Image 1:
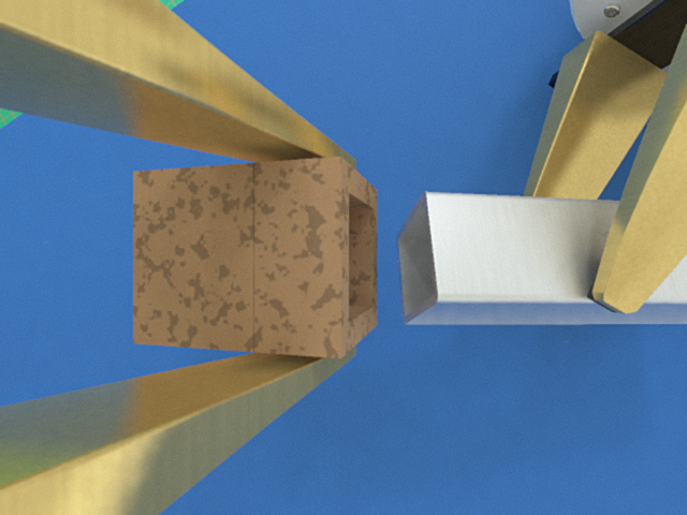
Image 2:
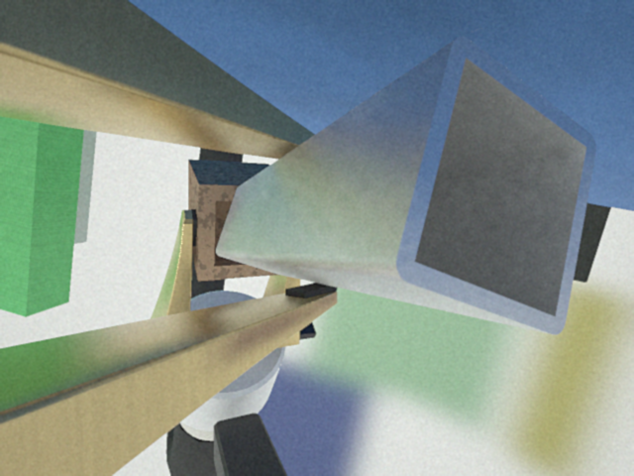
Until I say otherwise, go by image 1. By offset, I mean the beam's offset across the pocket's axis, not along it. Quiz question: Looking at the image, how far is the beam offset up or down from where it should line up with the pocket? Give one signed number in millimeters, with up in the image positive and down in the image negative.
-1.4 mm

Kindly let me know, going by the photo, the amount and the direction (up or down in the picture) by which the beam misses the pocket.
Down, 1.4 mm

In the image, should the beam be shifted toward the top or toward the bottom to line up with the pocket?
Toward the top

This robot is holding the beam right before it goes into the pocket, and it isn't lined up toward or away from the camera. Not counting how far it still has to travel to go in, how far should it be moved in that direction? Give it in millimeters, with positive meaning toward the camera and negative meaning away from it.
+6.4 mm

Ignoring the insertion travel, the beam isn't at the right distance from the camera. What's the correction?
Bring it closer to the camera.

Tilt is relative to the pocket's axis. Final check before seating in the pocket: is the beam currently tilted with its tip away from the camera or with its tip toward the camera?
It is tilted with its tip 23° toward the camera.

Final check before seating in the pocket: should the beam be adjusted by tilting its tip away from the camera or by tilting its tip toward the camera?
It should be adjusted by tilting its tip 23° away from the camera.

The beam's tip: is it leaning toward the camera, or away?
toward
